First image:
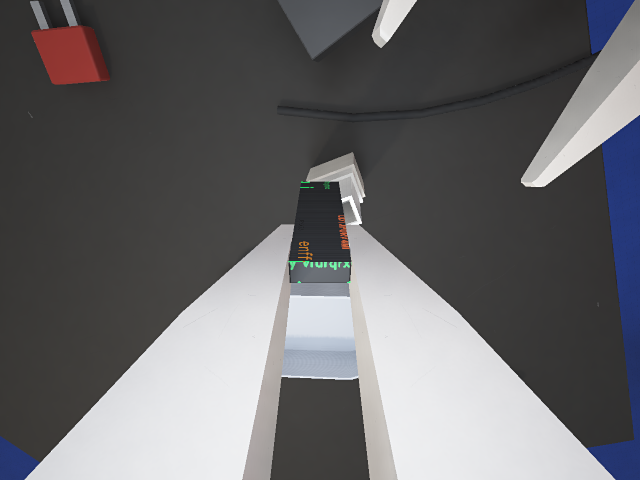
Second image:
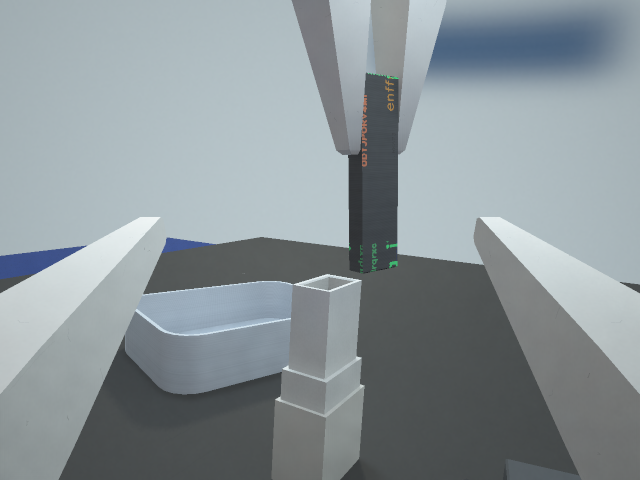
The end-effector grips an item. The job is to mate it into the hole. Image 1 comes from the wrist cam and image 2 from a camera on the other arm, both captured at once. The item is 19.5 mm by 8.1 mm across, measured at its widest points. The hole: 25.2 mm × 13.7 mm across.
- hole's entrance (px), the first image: [332, 217]
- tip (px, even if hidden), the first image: [319, 188]
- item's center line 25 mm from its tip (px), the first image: [319, 207]
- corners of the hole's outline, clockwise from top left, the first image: [308, 214], [349, 200], [356, 221], [317, 234]
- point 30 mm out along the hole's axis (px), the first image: [330, 242]
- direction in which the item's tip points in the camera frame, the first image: [0.00, -0.49, 0.87]
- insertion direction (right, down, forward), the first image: [0.08, -0.47, 0.88]
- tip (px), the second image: [373, 268]
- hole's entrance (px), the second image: [328, 282]
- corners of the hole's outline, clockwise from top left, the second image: [300, 284], [328, 275], [354, 280], [327, 290]
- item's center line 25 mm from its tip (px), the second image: [373, 208]
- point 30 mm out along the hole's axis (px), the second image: [332, 214]
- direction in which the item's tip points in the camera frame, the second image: [0.02, 0.99, 0.16]
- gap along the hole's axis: 9.6 mm
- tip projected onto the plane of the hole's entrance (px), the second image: [372, 291]
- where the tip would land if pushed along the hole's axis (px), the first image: [321, 183]
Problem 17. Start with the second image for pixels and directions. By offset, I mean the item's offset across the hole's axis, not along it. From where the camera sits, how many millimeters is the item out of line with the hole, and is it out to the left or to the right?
18.8 mm, to the right
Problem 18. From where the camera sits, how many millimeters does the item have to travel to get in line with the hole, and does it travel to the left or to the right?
18.8 mm, to the left
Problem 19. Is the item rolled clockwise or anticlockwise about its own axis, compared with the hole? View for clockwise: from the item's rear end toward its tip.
clockwise
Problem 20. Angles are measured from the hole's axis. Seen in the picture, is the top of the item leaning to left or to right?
left
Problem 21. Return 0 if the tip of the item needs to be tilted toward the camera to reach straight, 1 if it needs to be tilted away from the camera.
0
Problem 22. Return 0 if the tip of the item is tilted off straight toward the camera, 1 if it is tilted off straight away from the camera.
1
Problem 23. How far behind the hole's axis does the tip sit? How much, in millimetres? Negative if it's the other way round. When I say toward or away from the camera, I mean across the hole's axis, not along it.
-11.1
